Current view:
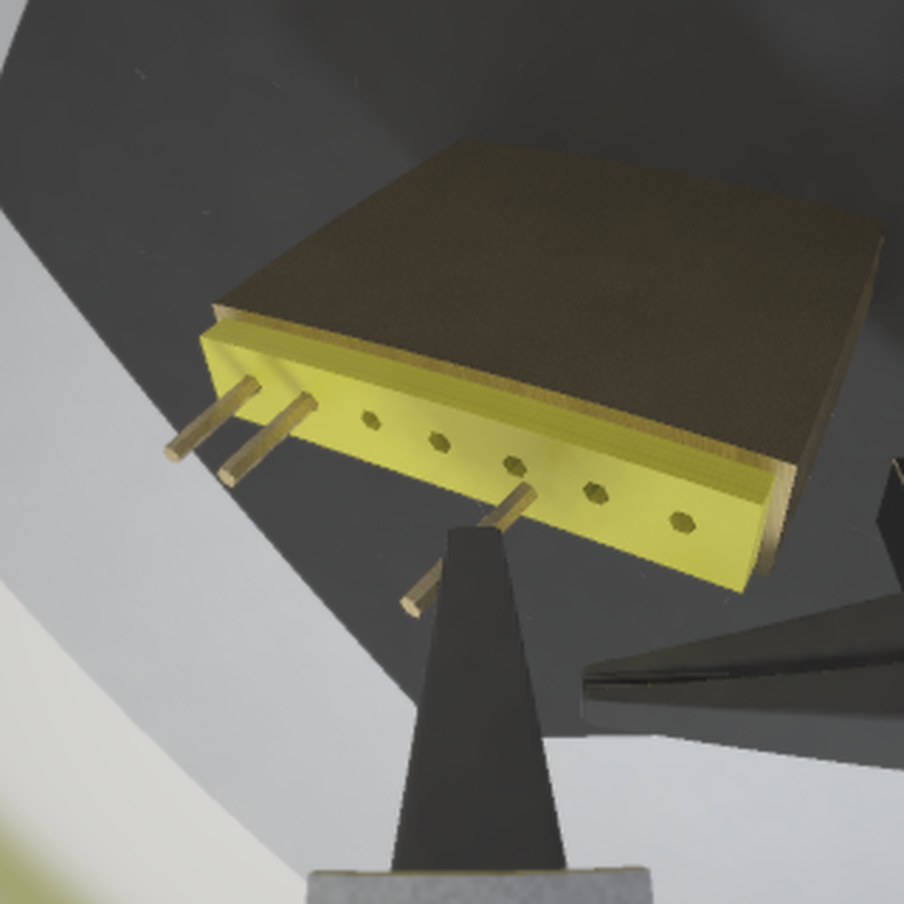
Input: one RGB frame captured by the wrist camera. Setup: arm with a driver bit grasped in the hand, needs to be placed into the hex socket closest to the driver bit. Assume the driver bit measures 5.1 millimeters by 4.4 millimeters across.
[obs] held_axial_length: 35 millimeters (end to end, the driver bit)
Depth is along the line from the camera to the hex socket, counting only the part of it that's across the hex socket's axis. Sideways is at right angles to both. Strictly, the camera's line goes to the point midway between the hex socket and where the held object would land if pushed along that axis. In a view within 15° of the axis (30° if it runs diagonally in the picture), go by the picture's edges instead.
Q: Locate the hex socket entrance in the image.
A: [514, 466]
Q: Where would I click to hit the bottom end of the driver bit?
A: [528, 491]
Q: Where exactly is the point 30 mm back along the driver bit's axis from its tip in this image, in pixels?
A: [428, 589]
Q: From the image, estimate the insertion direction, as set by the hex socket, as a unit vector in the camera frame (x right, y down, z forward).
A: [0.50, -0.65, 0.58]
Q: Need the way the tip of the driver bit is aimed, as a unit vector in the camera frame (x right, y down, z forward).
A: [0.62, -0.60, 0.50]
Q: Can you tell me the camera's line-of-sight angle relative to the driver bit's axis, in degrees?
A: 55°
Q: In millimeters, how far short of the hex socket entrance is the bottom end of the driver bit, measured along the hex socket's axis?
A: 5 mm
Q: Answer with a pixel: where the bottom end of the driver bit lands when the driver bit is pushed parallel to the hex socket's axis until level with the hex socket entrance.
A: [540, 475]
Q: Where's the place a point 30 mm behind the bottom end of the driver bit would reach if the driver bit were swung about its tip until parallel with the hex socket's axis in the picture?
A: [448, 597]
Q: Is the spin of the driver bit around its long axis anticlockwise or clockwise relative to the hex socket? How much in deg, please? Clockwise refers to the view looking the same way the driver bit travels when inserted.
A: Unclear from this view: somewhere between 35° clockwise and 5° anticlockwise. A closer look or another angle would help.
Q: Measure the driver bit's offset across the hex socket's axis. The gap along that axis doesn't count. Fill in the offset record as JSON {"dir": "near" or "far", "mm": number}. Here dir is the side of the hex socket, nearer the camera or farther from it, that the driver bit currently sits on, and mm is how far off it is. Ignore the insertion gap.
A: {"dir": "near", "mm": 3}
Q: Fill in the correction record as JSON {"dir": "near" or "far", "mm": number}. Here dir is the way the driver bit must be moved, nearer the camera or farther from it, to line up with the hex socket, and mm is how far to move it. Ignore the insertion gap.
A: {"dir": "far", "mm": 3}
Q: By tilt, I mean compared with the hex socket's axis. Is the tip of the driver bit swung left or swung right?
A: It's swung right.
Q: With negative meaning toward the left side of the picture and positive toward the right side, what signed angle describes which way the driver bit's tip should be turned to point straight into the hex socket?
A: -7°
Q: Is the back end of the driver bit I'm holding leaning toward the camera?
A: No.
